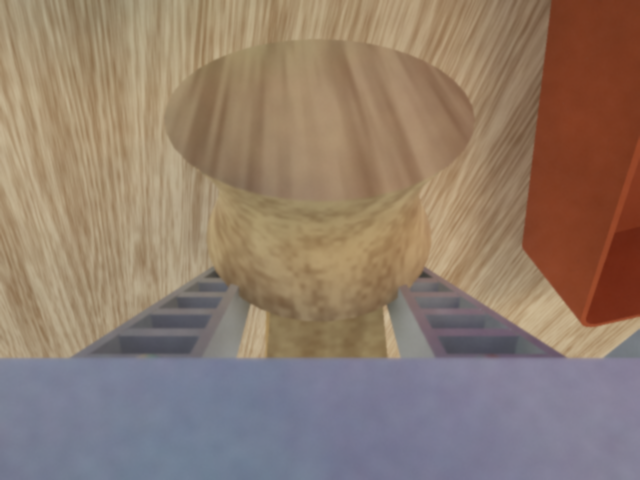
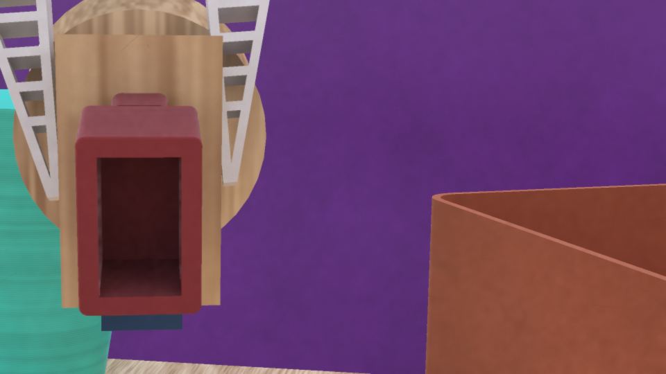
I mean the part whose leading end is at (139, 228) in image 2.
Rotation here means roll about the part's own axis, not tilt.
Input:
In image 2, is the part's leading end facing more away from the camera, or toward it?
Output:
Toward
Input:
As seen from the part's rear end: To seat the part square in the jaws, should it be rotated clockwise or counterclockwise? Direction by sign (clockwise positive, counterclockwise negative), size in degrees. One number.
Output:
5
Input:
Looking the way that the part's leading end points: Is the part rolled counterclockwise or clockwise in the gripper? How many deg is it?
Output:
Counterclockwise, 5°
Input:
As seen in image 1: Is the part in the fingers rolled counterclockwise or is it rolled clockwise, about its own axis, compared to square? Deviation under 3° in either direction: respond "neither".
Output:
Counterclockwise
